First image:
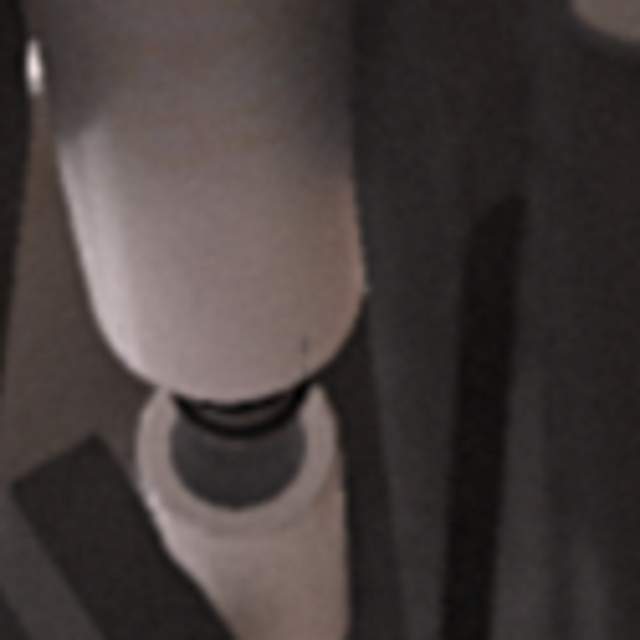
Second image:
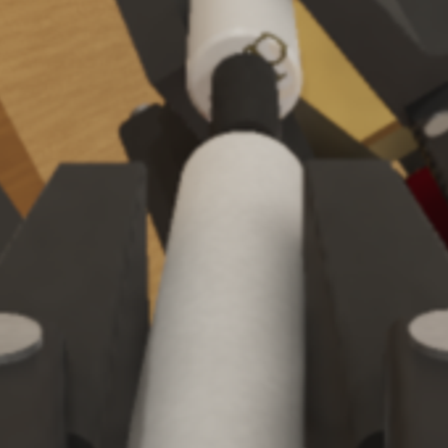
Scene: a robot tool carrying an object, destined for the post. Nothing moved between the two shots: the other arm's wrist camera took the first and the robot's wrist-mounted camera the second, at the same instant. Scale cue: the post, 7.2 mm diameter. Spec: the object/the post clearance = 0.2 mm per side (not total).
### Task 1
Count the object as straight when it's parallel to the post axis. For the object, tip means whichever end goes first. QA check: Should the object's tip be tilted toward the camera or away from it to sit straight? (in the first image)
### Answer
The tip should be tilted 6° away from the camera.

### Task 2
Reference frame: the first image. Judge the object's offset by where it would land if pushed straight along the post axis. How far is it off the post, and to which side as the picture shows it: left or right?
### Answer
0.6 mm to the left

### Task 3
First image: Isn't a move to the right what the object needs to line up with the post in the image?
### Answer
Yes

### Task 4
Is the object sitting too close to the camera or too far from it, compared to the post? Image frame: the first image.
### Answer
Too far

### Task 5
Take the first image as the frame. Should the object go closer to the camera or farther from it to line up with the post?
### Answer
Closer
